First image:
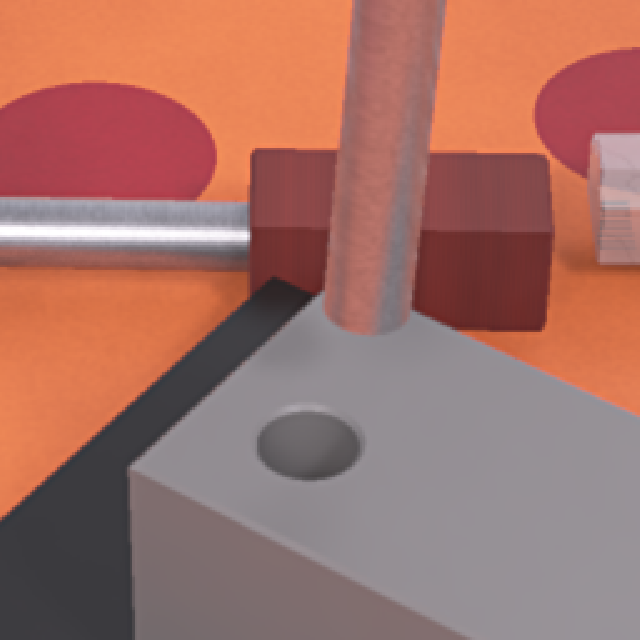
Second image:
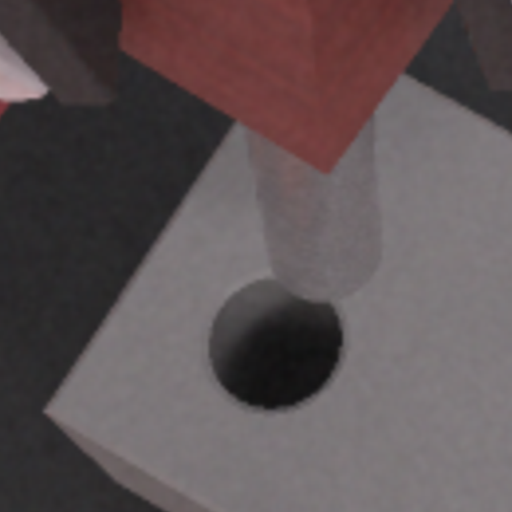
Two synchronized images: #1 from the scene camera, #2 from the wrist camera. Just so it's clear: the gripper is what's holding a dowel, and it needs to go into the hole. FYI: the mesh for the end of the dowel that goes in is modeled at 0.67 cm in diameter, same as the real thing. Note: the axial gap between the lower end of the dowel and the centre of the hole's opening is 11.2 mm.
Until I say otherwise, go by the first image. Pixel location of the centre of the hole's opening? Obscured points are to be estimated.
(308, 441)

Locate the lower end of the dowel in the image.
(366, 309)

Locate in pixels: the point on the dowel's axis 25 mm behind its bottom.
(397, 19)

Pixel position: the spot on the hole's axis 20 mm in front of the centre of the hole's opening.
(312, 238)

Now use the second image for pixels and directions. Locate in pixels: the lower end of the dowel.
(325, 245)

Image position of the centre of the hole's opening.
(274, 340)

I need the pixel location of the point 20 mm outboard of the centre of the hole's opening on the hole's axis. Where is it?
(231, 259)

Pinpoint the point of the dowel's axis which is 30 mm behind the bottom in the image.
(299, 42)

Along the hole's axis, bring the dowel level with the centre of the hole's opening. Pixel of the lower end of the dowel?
(343, 291)

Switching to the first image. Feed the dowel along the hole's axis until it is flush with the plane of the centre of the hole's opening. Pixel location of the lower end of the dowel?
(362, 420)

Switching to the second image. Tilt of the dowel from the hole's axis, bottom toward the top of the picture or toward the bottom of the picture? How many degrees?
Down, 4°

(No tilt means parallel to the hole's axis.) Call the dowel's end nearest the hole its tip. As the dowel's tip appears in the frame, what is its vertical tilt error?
Tip tilted down

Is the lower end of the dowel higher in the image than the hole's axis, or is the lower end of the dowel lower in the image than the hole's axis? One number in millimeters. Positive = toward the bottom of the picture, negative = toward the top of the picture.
-3
